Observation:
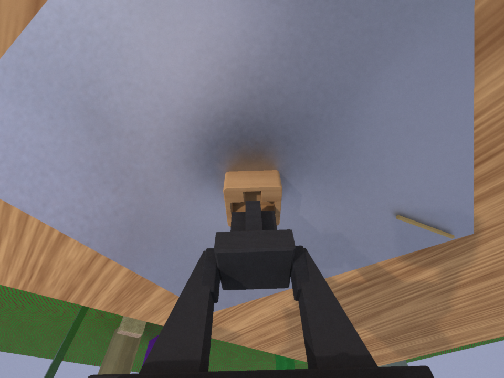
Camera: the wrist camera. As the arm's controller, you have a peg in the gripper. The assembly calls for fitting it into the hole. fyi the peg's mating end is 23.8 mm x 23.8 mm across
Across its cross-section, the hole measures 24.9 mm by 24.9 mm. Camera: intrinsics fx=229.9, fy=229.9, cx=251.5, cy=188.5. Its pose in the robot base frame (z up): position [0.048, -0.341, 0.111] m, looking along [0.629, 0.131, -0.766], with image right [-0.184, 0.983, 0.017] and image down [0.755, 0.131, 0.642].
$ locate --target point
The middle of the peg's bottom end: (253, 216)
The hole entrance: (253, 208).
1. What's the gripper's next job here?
It's lined up and straight, so guide it straight in.

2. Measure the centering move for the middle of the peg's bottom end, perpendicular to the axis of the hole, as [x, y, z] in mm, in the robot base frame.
[-0.5, 0.0, 0.0]

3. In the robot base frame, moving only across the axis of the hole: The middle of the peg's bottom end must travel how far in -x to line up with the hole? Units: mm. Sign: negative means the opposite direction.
0.5

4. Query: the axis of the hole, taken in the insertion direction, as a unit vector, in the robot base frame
[0.00, 0.00, -1.00]

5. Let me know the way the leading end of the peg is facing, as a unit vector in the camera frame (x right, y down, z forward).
[-0.02, -0.64, 0.77]

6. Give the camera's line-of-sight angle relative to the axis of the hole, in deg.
45°

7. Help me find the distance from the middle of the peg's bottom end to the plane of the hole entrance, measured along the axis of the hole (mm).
5.7 mm

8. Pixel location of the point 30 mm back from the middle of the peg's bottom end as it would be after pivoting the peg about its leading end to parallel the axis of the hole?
(254, 263)

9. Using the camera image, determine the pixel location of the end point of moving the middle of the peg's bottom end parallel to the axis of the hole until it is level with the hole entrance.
(253, 209)
